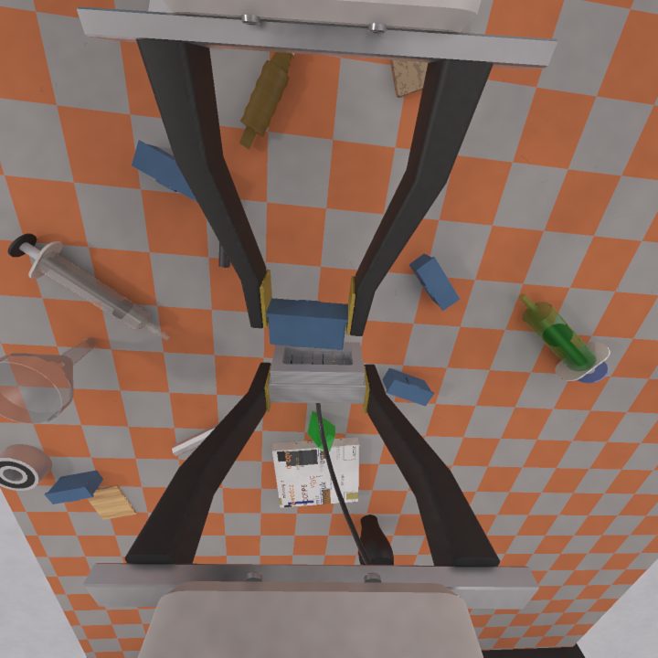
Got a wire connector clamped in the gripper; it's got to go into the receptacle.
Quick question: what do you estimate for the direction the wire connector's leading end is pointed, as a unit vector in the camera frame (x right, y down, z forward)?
[-0.06, 0.81, 0.59]
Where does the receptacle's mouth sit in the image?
[317, 355]
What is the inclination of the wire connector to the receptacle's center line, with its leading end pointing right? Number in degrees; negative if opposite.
-2
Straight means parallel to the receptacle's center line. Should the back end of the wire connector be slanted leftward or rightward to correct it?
It should be slanted leftward.
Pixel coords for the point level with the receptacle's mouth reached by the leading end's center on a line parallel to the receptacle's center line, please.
[307, 355]
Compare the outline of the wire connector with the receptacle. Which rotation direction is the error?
Clockwise
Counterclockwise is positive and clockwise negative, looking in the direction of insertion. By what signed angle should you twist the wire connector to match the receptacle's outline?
+3°
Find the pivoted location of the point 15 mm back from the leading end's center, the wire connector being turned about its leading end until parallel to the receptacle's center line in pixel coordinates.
[307, 316]
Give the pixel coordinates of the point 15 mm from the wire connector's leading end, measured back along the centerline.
[308, 316]
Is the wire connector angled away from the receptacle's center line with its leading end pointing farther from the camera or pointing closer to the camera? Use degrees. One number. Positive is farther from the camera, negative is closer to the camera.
0
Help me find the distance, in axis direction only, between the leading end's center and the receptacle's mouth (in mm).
11.9 mm
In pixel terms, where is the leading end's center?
[307, 339]
